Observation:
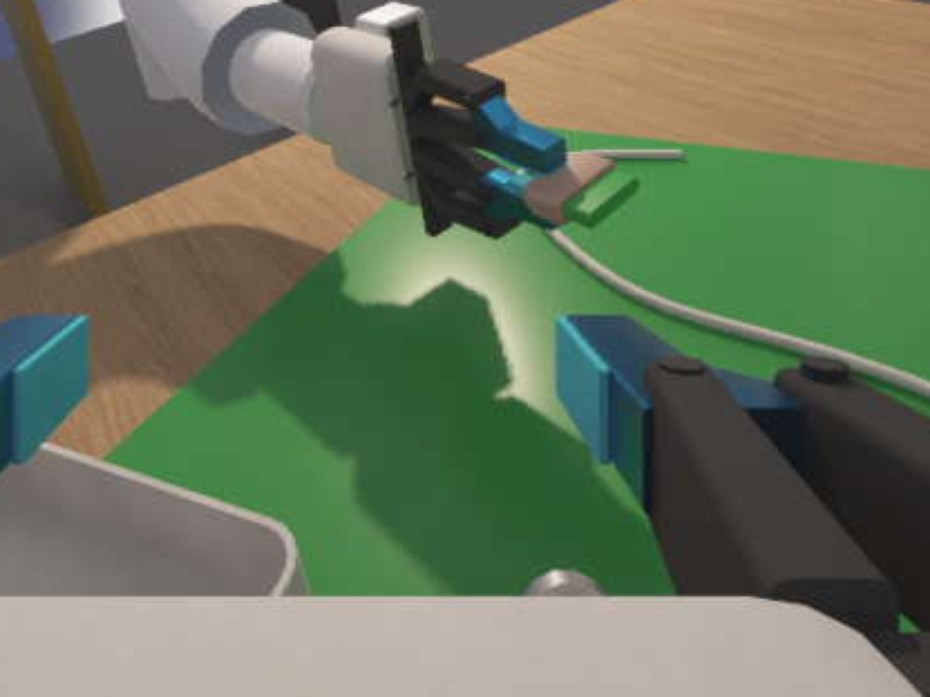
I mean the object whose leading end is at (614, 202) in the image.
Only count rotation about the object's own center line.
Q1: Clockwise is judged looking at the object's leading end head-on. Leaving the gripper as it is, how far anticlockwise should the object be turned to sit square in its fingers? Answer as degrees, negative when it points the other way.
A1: -4
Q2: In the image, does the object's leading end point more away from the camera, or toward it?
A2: Toward
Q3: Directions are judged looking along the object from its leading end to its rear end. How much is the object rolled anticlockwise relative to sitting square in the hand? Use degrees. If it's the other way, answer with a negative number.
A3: 4
